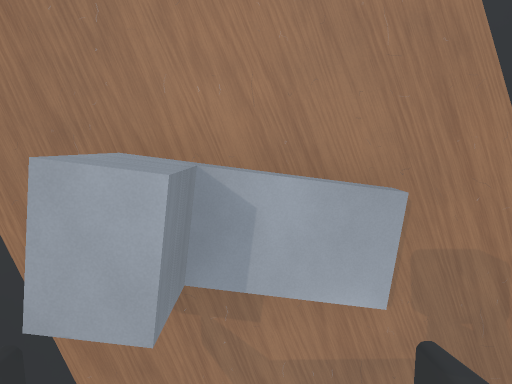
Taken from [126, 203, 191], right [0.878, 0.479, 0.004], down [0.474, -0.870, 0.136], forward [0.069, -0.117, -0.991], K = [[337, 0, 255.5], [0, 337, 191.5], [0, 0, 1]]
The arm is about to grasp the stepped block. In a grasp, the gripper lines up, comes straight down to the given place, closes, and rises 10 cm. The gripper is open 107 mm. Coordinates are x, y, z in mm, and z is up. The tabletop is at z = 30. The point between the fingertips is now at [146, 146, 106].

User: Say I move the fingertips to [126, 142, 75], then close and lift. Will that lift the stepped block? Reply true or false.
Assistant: true

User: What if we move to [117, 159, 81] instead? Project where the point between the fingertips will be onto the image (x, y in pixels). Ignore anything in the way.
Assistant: [169, 248]
